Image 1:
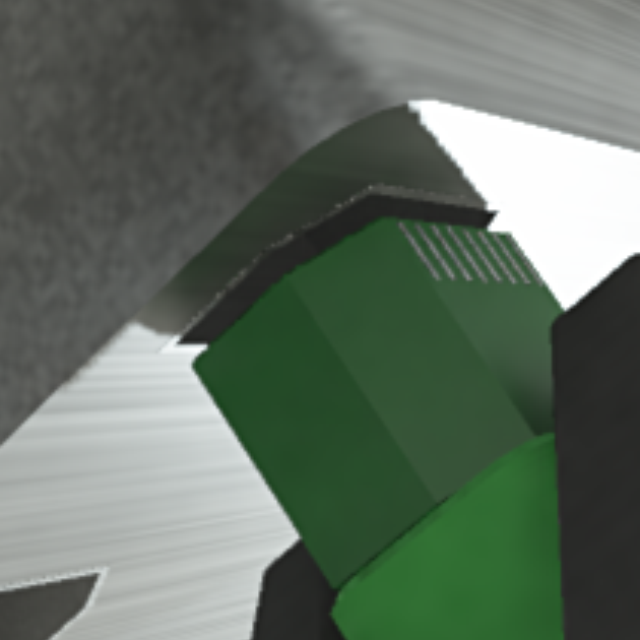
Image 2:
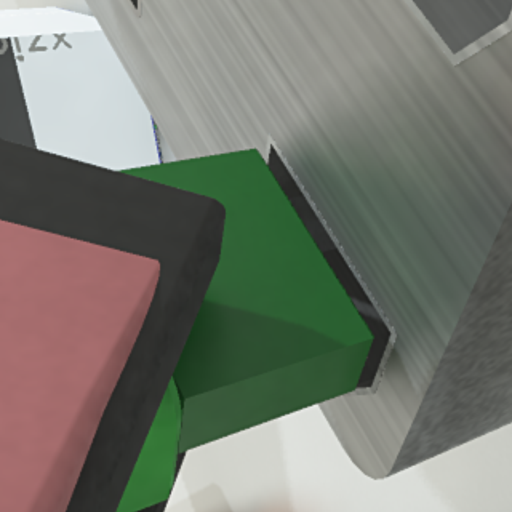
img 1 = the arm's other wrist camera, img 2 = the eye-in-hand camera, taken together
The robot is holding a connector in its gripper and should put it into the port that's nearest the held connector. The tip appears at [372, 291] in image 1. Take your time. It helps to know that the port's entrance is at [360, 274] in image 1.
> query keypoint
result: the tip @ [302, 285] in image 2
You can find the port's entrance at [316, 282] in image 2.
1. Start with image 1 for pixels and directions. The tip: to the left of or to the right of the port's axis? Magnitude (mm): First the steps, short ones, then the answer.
Tip at [372, 291], port at [360, 274]
Gap along the axis ≈ 1.1 mm
Pushed straight in, it lands at [360, 274]
Its miss has a component of 0.3 px right
Scale that way ≈ 18.87 px/mm
Offset = 0.3 / 18.87 = 0.0 mm
=> 0.0 mm
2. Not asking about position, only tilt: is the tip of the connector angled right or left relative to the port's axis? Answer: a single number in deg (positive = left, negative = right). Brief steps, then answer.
Tip at [372, 291]
10 mm back along its center line: [475, 444]
If it were straight, that would be at [476, 443]
The difference has a component of 0.9 px left
At about 19.34 px/mm, that's 0.9 / 19.34 = 0.0 mm
Its rear end leans asin(0.0 / 10) = 0° that way
=> 0
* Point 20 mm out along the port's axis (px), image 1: [571, 584]
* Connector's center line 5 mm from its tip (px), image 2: [241, 301]
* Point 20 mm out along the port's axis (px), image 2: [38, 357]
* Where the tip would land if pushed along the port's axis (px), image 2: [316, 281]
